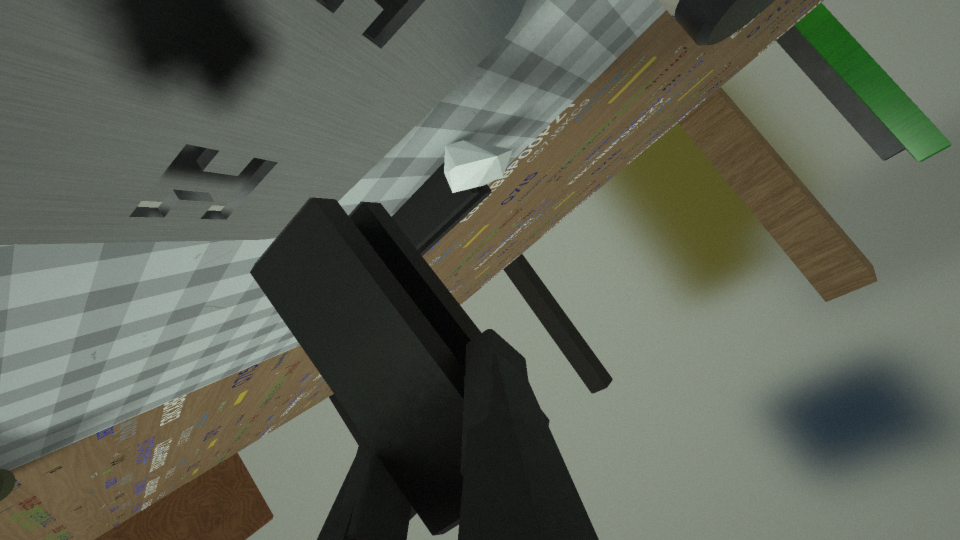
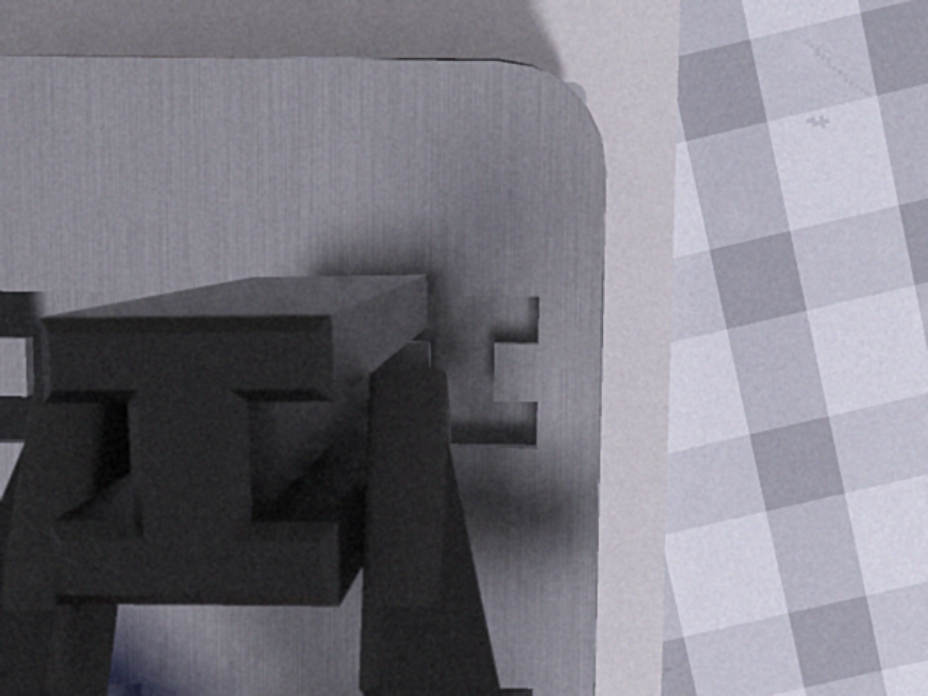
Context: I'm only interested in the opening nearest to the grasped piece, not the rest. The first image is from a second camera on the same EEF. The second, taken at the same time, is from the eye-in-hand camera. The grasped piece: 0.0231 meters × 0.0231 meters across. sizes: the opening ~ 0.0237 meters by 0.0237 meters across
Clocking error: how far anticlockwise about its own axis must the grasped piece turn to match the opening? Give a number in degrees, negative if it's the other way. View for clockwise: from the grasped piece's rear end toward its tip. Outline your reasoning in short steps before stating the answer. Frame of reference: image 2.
Across its tip, its midline runs from [341, 284] to [345, 438]
Matched to the opening, that would run from [343, 284] to [343, 438]
So it's rolled about 1° anticlockwise
Answer: -1
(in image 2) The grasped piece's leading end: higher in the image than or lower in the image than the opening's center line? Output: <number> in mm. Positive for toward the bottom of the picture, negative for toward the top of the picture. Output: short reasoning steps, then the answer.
Tip at [343, 362], opening at [461, 372]
Gap along the axis ≈ 24.6 mm
Pushed straight in, it lands at [362, 342]
Its miss has a component of 29.8 px toward the top of the picture
Scale that way ≈ 6.43 px/mm
Offset = 29.8 / 6.43 = 4.6 mm
Answer: -4.6
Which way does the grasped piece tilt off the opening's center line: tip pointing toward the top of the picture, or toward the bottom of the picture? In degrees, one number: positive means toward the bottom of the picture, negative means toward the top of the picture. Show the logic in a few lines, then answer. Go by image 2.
Tip at [343, 362]
50 mm back along its center line: [242, 428]
If it were straight, that would be at [277, 429]
The difference has a component of 0.9 px toward the top of the picture
At about 10.81 px/mm, that's 0.9 / 10.81 = 0.1 mm
Its rear end leans asin(0.1 / 50) = 0° that way
Answer: 0
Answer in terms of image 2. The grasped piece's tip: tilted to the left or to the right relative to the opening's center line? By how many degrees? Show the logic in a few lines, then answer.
Tip at [343, 362]
50 mm back along its center line: [242, 428]
If it were straight, that would be at [277, 429]
The difference has a component of 35.3 px to the left
At about 10.94 px/mm, that's 35.3 / 10.94 = 3.2 mm
Its rear end leans asin(3.2 / 50) = 4° that way, so its tip points to the right
Answer: right, 4°
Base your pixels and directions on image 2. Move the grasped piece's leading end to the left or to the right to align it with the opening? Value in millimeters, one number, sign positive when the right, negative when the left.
+15.3
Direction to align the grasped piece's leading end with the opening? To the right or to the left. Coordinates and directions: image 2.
right
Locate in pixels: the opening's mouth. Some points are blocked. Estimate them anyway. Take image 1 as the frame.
[209, 187]
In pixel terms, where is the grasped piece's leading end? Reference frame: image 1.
[317, 231]
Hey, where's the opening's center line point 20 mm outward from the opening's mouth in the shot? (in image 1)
[251, 255]
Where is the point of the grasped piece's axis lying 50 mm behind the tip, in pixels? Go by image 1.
[450, 411]
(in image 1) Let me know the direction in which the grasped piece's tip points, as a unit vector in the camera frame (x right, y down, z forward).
[-0.62, -0.77, 0.15]
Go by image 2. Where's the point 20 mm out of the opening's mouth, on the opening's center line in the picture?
[458, 391]
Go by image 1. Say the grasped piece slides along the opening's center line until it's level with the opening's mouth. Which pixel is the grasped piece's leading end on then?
[262, 147]
